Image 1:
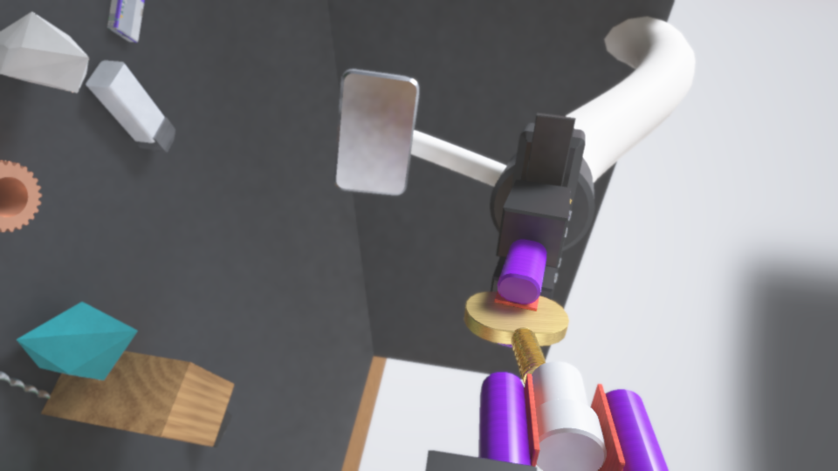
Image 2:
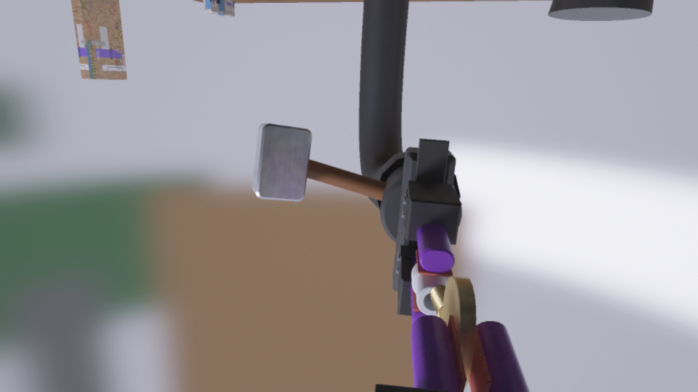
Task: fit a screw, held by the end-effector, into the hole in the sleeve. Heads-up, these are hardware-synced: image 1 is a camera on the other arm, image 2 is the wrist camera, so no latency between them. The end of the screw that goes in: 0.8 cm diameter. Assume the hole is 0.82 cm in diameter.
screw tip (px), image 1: (537, 378)
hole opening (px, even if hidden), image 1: (555, 379)
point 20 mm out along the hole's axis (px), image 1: (547, 333)
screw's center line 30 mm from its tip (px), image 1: (515, 317)
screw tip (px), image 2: (440, 293)
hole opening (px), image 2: (433, 301)
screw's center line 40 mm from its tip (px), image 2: (463, 346)
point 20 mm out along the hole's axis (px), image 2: (438, 331)
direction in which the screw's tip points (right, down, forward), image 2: [0.06, -0.14, 0.99]
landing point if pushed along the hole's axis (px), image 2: (439, 292)
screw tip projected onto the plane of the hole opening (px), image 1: (537, 382)
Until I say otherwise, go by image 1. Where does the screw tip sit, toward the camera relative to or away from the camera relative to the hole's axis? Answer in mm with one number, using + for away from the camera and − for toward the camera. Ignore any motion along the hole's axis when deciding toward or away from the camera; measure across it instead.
0.4
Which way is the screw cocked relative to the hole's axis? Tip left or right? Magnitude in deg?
right, 8°
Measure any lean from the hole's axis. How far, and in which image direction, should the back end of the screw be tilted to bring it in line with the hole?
8° to the right
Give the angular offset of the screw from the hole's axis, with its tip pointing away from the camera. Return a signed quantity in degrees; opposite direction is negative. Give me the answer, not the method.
-1
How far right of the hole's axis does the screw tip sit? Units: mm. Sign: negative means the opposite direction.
-4.9
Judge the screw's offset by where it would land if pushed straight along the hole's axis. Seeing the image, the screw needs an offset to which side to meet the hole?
The right
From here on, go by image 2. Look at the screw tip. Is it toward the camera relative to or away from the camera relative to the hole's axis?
toward
